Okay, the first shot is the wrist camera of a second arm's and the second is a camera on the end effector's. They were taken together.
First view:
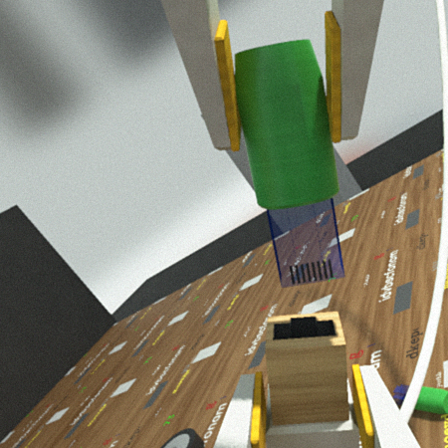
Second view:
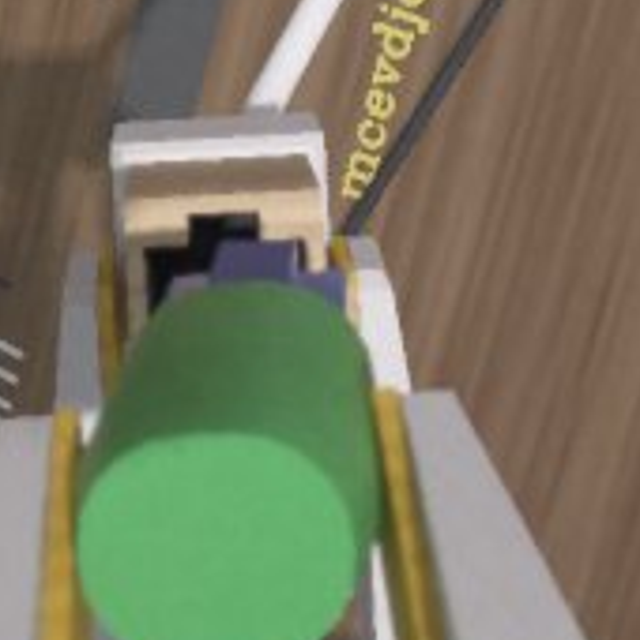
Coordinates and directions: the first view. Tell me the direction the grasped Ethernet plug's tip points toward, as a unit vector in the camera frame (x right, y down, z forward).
[0.18, 0.94, 0.29]
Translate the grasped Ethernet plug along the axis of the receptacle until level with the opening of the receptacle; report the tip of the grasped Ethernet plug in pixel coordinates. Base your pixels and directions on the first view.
(315, 328)
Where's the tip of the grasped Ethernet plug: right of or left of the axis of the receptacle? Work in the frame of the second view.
Right
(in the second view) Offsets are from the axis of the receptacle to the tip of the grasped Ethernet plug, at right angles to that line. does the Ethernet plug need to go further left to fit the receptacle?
yes
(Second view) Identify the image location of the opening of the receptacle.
(227, 288)
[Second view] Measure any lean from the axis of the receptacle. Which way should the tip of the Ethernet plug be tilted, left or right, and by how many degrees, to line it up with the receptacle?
Left, 5 degrees
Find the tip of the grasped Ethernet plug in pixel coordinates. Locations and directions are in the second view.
(264, 320)
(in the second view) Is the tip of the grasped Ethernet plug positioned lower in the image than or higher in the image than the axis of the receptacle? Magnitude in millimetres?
0 mm
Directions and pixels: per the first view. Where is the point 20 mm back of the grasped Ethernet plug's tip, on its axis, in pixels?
(293, 171)
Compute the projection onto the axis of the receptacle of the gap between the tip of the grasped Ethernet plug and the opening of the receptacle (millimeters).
11
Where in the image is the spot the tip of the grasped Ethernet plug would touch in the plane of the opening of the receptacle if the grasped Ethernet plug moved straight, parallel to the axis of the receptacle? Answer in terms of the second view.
(258, 283)
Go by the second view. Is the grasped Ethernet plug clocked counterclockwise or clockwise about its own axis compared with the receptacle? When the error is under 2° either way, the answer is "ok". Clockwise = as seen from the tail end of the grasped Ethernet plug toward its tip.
ok
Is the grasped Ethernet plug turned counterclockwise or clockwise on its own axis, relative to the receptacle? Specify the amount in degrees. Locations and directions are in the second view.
1° counterclockwise
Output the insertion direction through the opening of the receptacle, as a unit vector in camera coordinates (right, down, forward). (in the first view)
[0.08, 0.95, 0.29]
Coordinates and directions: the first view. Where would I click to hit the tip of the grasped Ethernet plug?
(312, 276)
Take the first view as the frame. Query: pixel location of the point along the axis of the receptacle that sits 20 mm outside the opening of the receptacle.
(296, 229)
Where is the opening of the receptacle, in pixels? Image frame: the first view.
(303, 329)
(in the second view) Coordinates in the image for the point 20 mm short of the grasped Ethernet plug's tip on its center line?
(244, 412)
